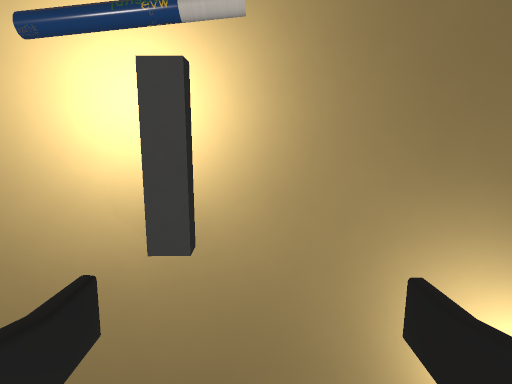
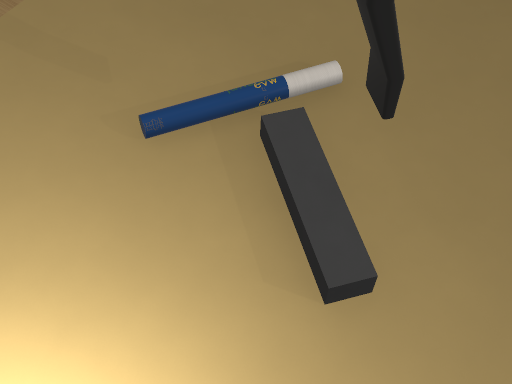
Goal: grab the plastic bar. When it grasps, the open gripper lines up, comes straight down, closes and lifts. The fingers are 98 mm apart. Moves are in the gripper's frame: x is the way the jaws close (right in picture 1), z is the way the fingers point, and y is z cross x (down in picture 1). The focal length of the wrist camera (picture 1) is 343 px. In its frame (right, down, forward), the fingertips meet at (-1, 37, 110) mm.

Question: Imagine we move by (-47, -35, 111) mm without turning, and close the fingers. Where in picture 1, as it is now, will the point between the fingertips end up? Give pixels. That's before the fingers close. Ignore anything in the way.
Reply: (178, 164)

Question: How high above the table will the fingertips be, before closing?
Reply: 26 mm

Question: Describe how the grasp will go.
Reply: The fingers miss it, and close on air.

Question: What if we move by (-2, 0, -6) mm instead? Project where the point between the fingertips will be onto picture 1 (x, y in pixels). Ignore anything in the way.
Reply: (245, 317)

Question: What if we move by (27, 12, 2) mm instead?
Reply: (333, 337)
